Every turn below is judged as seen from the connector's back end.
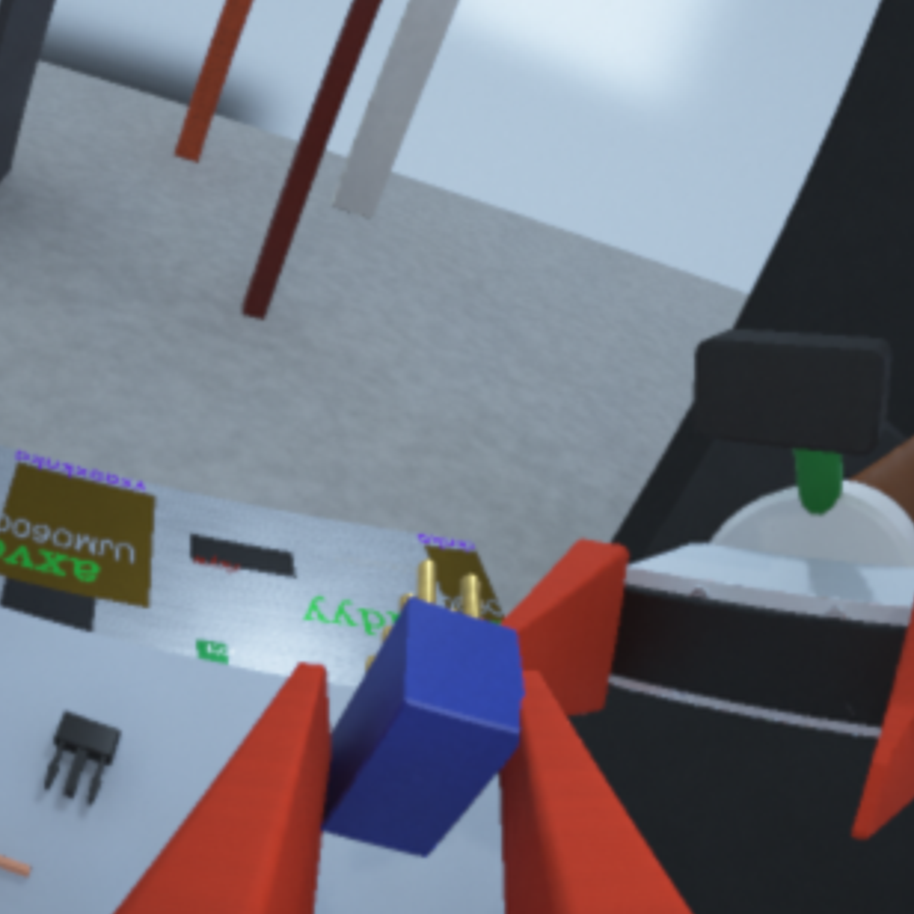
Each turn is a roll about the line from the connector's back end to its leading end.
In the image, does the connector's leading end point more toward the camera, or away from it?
Away
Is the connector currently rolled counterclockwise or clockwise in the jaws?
Clockwise
